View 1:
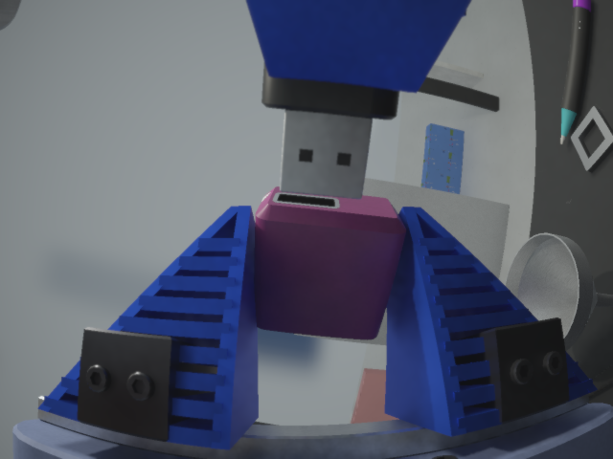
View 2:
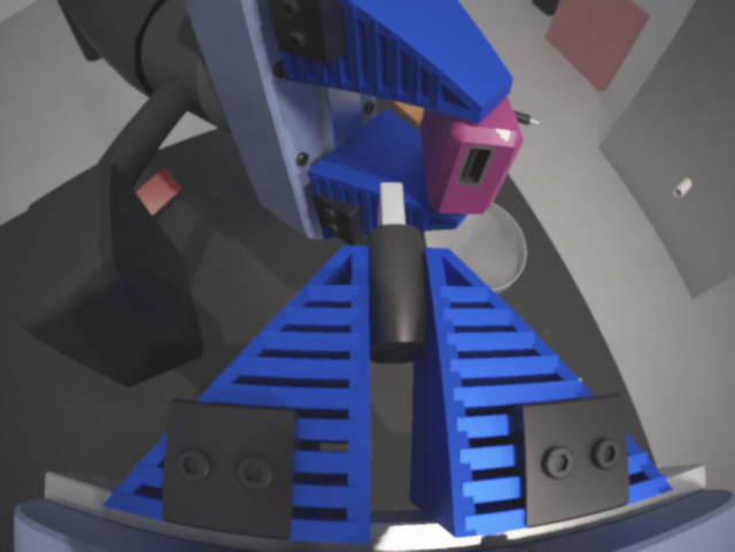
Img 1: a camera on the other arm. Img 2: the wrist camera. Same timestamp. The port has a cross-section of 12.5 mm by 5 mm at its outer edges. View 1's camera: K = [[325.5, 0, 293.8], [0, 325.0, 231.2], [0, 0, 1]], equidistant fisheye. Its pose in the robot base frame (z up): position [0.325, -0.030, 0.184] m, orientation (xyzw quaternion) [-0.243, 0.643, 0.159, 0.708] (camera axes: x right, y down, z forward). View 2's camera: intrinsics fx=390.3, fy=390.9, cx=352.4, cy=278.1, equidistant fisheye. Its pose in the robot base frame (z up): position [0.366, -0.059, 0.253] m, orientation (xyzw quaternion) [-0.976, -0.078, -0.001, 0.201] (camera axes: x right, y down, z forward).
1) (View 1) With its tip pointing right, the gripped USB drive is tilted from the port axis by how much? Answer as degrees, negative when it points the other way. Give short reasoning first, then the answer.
Tip at [320, 191]
10 mm back along its center line: [327, 125]
If it were straight, that would be at [327, 125]
The difference has a component of 0.0 px left
At about 7.08 px/mm, that's 0.0 / 7.08 = 0.0 mm
Its tail end leans asin(0.0 / 10) = 0° that way
Answer: 0
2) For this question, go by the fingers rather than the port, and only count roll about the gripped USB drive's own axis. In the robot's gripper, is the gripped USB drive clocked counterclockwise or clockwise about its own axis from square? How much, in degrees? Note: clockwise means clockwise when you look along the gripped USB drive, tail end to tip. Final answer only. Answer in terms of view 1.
1° counterclockwise
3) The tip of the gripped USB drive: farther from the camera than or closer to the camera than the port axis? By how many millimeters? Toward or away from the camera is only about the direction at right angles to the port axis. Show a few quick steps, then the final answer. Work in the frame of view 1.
View 1: tip at [320, 191], port at [306, 200]
View 2: tip at [389, 199], port at [474, 166]
Let g be the gap along the axis, d the offset away from view 1's camera, and s the offset to the right in view 1
s ≈ 2.3 mm
In view 1 it looks 1.5 mm out along the axis: 0.94 g + 0.34 d - 0.01 s = 1.5
In view 2 it looks -19.5 mm across the axis (right is positive): 0.92 d - 0.39 s = -19.5
Solving: g = 8.9 mm, d = -20.2 mm
Answer: 20.2 mm closer
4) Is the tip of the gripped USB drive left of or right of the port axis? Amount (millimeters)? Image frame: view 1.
2.3 mm right
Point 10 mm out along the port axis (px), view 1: [310, 155]
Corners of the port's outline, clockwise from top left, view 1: [279, 193], [334, 199], [335, 207], [276, 201]
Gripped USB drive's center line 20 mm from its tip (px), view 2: [393, 283]
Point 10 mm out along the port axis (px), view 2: [481, 201]
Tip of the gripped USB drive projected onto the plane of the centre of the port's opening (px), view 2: [387, 168]
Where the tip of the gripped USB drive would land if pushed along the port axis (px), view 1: [314, 243]
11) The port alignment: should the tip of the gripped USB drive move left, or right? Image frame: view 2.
Right
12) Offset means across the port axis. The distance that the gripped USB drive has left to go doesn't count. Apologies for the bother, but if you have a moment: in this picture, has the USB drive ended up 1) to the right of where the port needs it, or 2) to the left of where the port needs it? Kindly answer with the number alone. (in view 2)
2
